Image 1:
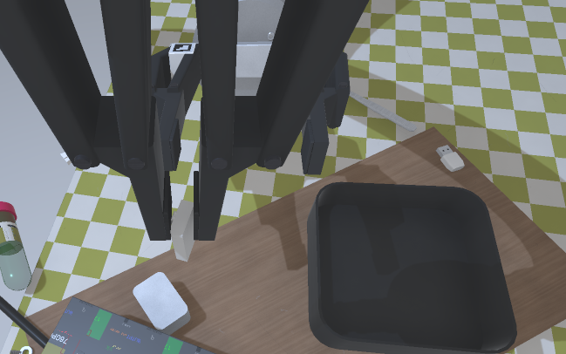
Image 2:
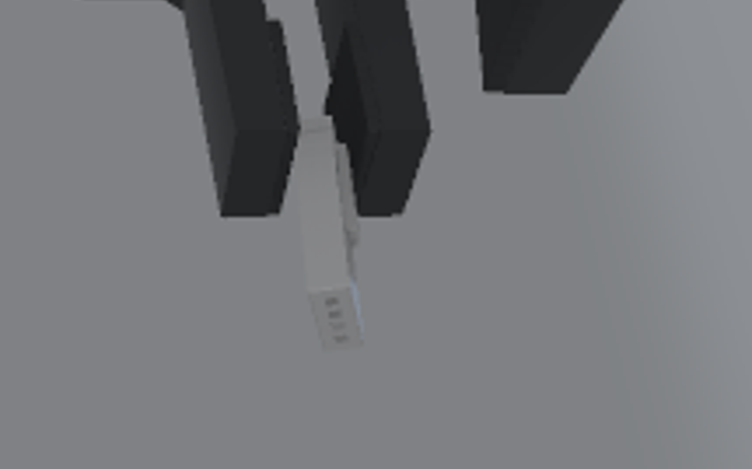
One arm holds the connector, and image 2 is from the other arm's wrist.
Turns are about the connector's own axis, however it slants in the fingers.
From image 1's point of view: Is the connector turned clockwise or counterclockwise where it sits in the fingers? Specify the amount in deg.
18° clockwise

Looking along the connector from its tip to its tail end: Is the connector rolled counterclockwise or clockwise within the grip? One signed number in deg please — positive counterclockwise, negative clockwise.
18

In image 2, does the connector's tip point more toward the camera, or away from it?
toward

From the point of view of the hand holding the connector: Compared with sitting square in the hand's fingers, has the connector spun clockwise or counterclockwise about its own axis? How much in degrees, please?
18° clockwise

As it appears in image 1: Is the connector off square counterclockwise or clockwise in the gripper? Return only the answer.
clockwise
